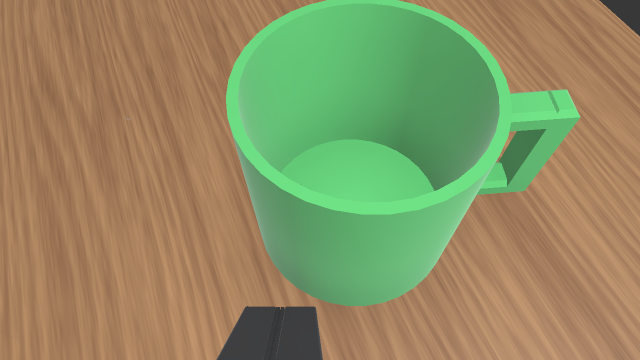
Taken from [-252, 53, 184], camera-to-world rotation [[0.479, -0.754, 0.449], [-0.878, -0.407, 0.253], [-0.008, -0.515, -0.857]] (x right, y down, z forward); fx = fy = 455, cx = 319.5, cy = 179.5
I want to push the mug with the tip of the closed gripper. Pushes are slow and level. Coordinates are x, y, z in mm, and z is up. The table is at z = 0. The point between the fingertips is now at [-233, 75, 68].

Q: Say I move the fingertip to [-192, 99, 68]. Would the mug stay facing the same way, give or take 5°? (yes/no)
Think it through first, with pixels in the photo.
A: The push goes from [280, 327] to [282, 167].
In the photo, it goes mostly up.
The center of mass is at [372, 172]. Projected to the push's height, it's at [381, 117].
The push's line passes left of the center of mass.
Pushing up, left of the center of mass, turns it clockwise.
Answer: no

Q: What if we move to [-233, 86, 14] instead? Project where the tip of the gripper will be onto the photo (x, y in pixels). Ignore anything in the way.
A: [268, 348]

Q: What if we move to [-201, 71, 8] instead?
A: [345, 293]
